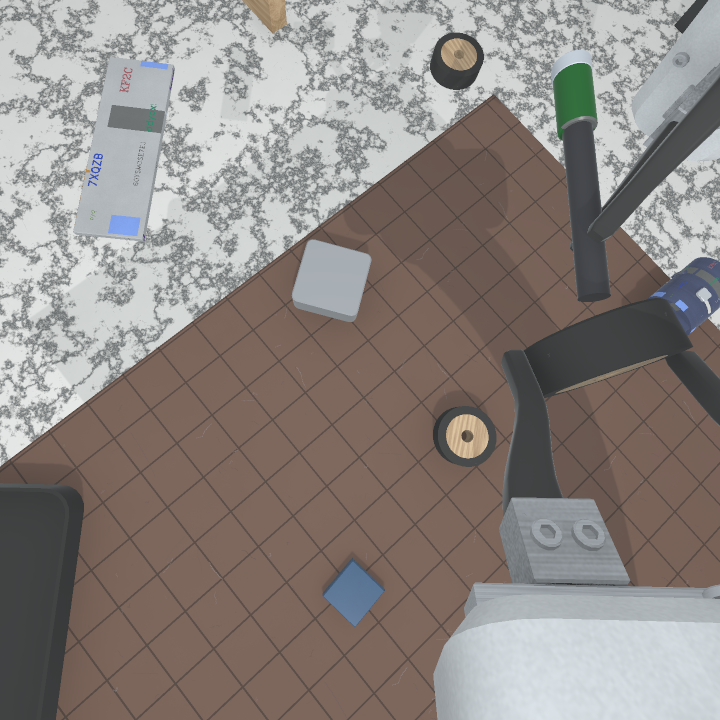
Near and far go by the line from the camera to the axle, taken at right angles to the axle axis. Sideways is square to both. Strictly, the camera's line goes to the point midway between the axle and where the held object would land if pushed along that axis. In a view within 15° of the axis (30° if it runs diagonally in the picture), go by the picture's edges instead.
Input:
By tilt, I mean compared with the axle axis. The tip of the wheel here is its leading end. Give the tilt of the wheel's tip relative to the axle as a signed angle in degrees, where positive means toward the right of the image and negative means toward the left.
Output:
-18°
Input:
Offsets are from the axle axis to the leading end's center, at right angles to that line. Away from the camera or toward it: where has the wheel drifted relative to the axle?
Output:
Away from it
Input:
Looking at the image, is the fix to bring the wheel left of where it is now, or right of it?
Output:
The fix is to bring it right.
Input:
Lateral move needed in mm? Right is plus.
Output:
3 mm
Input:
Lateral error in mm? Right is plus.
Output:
-3 mm
